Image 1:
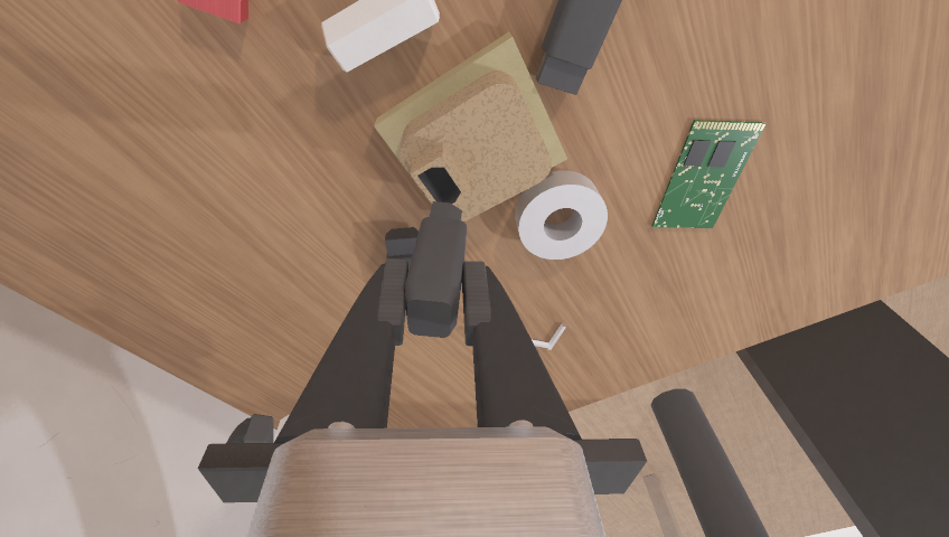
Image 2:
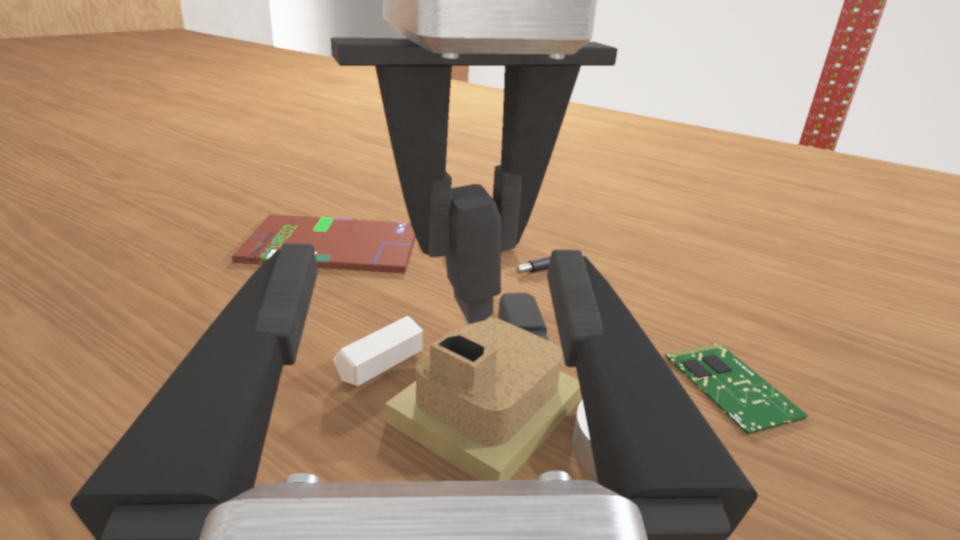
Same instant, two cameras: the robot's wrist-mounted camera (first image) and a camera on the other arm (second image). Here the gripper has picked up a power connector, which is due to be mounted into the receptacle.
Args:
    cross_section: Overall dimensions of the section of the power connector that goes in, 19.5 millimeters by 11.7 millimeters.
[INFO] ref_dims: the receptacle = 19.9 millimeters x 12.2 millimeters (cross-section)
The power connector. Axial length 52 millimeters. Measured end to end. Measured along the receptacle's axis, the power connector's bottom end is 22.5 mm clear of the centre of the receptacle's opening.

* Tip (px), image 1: x=446, y=222
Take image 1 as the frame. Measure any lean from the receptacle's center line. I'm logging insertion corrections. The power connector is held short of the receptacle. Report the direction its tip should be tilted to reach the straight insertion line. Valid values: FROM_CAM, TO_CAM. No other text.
FROM_CAM
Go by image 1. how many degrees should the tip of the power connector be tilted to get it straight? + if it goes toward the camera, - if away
-4°
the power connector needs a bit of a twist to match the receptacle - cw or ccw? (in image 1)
ccw
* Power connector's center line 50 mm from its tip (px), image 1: x=430, y=315
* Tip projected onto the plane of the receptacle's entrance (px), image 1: x=446, y=195
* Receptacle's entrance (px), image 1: x=441, y=186
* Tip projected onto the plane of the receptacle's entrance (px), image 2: x=471, y=351
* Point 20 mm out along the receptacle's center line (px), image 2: x=465, y=308
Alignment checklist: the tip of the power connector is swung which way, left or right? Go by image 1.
right
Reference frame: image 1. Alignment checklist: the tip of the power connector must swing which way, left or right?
left
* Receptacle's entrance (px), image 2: x=463, y=347
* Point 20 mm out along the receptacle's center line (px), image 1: x=441, y=210
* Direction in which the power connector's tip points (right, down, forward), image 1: [0.07, -0.70, 0.71]
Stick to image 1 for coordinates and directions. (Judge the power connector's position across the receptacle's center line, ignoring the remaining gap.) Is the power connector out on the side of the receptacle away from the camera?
Yes
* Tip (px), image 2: x=474, y=307
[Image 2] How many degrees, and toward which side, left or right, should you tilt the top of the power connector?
5 degrees, right
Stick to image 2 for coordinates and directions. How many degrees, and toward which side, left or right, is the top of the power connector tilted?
5 degrees, left
